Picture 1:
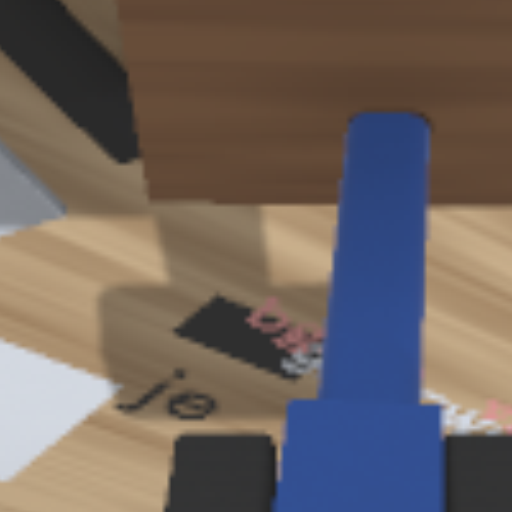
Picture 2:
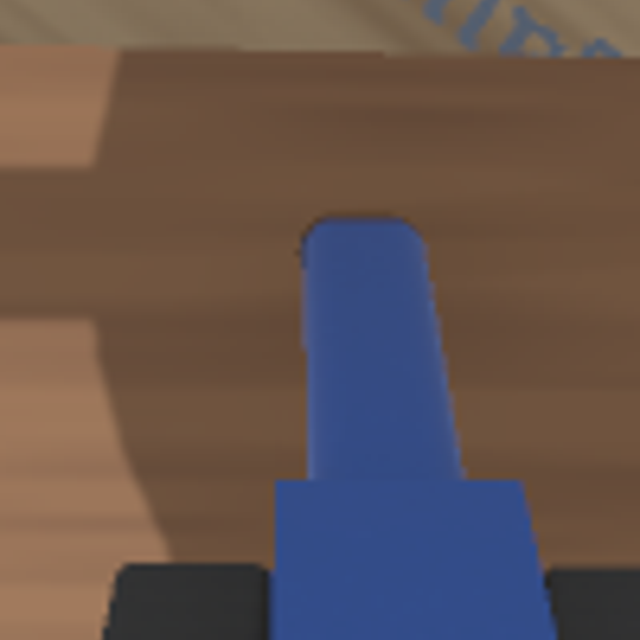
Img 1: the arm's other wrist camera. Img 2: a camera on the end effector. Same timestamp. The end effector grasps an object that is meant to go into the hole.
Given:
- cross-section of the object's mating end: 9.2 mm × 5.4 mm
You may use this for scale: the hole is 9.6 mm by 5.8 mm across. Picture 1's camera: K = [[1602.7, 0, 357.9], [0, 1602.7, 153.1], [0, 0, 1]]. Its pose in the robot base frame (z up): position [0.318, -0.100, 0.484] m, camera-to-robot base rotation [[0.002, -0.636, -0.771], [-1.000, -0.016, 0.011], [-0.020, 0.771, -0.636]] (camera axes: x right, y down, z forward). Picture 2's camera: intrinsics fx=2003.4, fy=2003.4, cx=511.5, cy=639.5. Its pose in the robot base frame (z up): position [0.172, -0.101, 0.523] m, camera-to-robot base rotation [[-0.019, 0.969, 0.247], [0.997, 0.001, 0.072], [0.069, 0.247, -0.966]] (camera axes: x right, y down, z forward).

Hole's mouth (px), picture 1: (390, 126)
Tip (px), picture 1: (388, 133)
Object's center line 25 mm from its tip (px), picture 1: (378, 270)
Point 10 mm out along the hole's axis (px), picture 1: (389, 196)
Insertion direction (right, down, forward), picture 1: [0.02, -0.77, 0.64]
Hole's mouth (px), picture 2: (362, 253)
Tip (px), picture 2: (364, 254)
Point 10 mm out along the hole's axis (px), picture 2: (361, 262)
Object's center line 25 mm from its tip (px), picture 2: (377, 389)
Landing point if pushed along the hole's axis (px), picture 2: (364, 253)
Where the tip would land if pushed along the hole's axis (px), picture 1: (388, 126)
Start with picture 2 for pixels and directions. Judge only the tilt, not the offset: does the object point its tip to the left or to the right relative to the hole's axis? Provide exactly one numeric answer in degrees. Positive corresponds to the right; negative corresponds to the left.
-2
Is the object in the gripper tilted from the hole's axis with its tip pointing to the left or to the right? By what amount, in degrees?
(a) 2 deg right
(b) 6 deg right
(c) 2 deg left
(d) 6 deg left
c
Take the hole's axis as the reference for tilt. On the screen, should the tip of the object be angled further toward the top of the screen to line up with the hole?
No
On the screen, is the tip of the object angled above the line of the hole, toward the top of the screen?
Yes
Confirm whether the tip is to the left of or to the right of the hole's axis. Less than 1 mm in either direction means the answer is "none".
none
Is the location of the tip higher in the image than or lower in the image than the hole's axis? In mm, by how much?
0 mm
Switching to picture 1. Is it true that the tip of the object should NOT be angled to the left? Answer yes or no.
no
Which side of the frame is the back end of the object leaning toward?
Left
